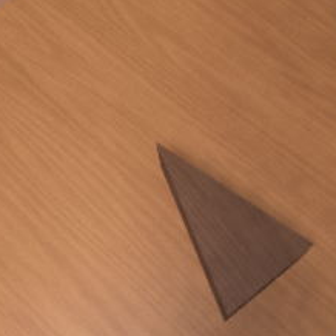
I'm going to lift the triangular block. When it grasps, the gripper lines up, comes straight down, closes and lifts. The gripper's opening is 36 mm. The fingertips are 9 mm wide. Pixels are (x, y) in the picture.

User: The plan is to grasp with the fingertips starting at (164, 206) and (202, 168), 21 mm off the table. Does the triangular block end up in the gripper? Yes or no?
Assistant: Yes
